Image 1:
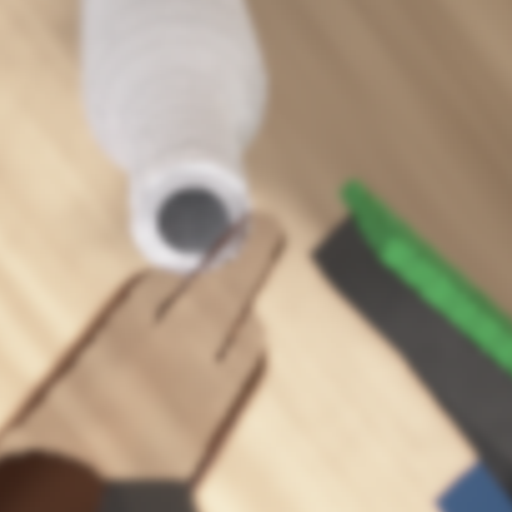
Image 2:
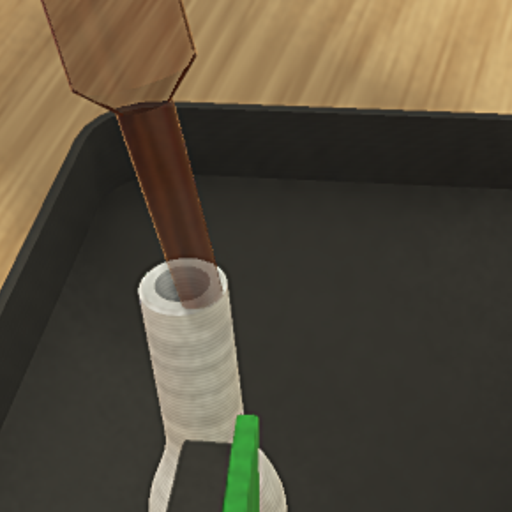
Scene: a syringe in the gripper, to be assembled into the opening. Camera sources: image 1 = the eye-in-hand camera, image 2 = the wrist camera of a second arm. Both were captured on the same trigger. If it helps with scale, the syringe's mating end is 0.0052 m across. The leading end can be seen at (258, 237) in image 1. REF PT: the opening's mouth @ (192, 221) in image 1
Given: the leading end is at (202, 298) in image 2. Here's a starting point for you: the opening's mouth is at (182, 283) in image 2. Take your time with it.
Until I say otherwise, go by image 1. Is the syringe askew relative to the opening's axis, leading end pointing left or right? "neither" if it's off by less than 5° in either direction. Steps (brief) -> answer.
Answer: Leading end at (258, 237)
30 mm back along its center line: (148, 393)
If it were straight, that would be at (297, 408)
The difference has a component of 144.1 px left
At about 16.75 px/mm, that's 144.1 / 16.75 = 8.6 mm
Its tail end leans asin(8.6 / 30) = 17° that way, so its leading end points right
Answer: Right
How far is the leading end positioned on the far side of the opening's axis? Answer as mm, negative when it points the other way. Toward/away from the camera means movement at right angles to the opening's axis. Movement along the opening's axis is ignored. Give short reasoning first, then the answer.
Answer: Image 1: leading end at (258, 237), opening at (192, 221)
Image 2: leading end at (202, 298), opening at (182, 283)
Let g be the gap along the axis, d the offset away from image 1's camera, and s the offset to the right in image 1
s ≈ 4.5 mm
In image 1 it looks 1.9 mm out along the axis: 0.34 g + 0.94 d - 0.04 s = 1.9
In image 2 it looks -1.7 mm out along the axis: 0.78 g - 0.41 d - 0.47 s = -1.7
Solving: g = 1.4 mm, d = 1.7 mm
Answer: 1.7
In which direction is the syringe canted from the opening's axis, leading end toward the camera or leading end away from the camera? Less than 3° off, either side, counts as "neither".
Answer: Away
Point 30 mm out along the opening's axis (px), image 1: (216, 387)
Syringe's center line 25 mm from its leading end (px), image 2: (124, 40)
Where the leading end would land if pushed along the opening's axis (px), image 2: (204, 310)
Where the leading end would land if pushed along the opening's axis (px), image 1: (257, 230)
